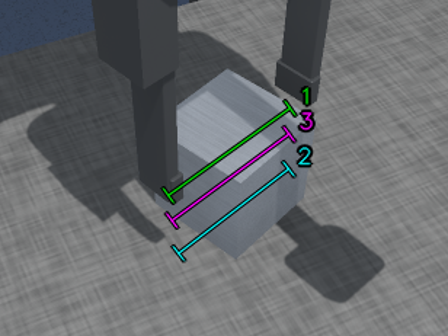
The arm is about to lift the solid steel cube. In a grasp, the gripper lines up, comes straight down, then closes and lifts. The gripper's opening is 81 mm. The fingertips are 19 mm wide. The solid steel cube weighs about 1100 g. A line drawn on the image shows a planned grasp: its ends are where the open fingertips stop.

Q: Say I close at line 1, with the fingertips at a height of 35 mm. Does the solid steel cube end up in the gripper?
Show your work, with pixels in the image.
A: Open fingertips: (168, 195) and (290, 108)
Way in: clear.
The fingers overlap it by 18 mm from their tips.
Width at the pads: 53 mm
Once gripped, the pads press on it head-on.
Weight: about 1100 g
Center of mass: (231, 163), 0 mm horizontally from the middle of where it's gripped
The pads can hold that.
Answer: Yes
